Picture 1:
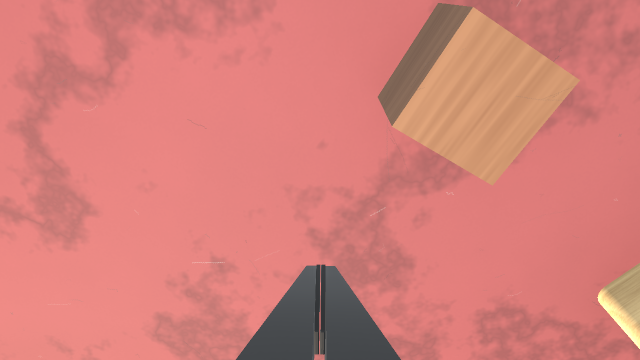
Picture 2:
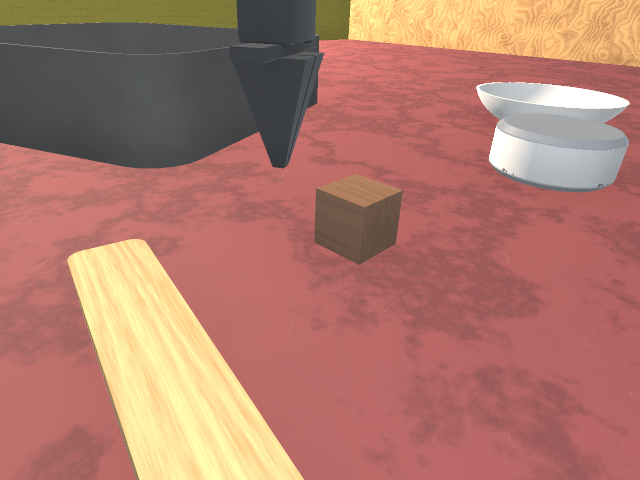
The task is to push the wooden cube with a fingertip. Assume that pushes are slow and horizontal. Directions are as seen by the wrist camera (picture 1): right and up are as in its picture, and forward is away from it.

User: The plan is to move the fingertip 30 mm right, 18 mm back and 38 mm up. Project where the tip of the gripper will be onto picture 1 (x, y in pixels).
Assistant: (443, 132)

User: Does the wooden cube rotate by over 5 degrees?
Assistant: No.
